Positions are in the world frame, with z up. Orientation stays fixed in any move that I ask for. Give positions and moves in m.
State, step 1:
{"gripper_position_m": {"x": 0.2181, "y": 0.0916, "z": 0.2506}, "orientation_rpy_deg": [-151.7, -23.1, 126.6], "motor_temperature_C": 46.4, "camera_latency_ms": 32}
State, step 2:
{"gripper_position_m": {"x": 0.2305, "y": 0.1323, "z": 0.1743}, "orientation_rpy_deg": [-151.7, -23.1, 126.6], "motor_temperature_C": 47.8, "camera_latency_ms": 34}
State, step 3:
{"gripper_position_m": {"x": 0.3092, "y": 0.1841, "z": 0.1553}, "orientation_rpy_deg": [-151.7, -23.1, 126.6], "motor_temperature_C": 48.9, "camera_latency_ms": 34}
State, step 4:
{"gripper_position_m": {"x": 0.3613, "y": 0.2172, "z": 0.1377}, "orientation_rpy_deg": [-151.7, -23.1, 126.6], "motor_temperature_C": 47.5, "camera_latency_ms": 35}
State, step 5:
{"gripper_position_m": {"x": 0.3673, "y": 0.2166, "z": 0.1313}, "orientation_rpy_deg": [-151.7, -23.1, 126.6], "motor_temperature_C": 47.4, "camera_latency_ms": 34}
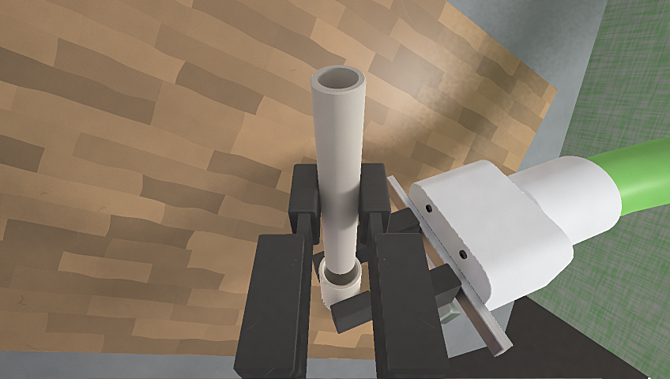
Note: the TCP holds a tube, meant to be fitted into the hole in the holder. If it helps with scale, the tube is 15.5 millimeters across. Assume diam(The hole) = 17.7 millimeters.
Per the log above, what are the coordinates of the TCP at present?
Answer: {"x": 0.3673, "y": 0.2166, "z": 0.1313}

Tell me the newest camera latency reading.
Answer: 34 ms

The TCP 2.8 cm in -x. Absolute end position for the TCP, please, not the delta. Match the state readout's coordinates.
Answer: {"x": 0.3393, "y": 0.2166, "z": 0.1313}

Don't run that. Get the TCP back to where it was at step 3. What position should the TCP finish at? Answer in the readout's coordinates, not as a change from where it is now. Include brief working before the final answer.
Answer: Now at {"x": 0.3673, "y": 0.2166, "z": 0.1313}
Move by {"x": -0.0581, "y": -0.0325, "z": 0.0240}
x: 0.3673 - 0.0581 = 0.3092
y: 0.2166 - 0.0325 = 0.1841
z: 0.1313 + 0.0240 = 0.1553
So: {"x": 0.3092, "y": 0.1841, "z": 0.1553}
